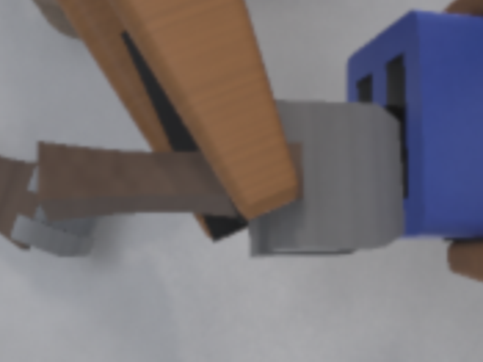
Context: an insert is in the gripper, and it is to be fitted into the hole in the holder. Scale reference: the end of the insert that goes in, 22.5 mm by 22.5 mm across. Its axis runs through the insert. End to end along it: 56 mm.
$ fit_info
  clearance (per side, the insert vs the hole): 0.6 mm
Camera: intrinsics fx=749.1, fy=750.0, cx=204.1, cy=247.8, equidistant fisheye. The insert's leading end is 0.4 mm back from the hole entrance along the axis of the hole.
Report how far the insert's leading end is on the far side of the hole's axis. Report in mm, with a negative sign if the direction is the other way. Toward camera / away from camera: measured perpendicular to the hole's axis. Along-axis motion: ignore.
-2

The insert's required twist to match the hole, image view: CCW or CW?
CW

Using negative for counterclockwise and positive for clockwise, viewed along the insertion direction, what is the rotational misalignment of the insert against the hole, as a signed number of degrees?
-4°
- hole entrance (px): (380, 134)
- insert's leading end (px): (380, 185)
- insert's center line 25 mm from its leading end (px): (236, 184)
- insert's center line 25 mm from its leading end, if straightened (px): (236, 182)
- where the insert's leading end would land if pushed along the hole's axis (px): (383, 185)
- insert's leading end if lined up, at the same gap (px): (378, 134)
